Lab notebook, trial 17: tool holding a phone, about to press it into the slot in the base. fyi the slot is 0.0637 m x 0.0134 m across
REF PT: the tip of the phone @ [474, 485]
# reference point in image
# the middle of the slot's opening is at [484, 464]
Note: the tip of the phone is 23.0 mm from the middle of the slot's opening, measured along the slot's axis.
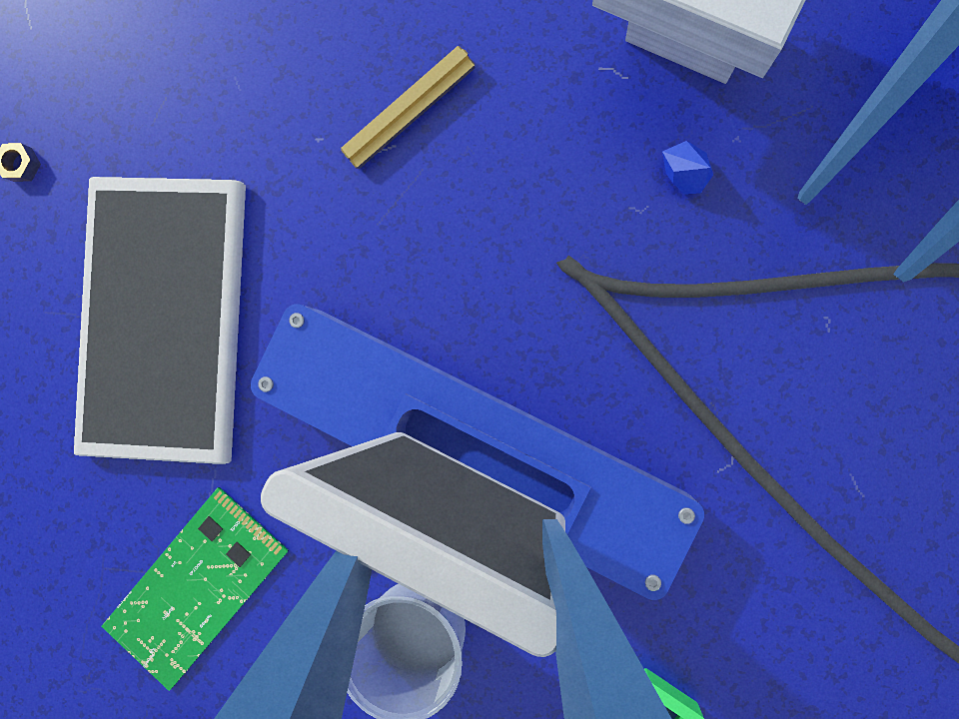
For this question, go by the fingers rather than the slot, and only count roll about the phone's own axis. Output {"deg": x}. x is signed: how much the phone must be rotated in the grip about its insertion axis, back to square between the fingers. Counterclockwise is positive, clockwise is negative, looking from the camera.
{"deg": 26}
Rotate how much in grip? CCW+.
+26°
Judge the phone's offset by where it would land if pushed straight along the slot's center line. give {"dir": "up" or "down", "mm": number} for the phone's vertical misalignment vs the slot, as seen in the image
{"dir": "down", "mm": 3.8}
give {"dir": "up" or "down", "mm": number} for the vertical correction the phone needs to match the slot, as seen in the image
{"dir": "up", "mm": 3.8}
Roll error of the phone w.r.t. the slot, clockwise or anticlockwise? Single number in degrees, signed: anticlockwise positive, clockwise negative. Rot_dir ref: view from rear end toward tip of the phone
0
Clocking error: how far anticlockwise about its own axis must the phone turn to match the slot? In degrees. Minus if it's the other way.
0
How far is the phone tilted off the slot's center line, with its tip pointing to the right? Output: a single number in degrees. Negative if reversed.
0
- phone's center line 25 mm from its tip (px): [464, 497]
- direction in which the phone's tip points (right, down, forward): [0.10, 0.02, 0.99]
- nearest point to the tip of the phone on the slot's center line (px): [476, 472]
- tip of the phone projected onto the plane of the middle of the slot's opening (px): [481, 476]
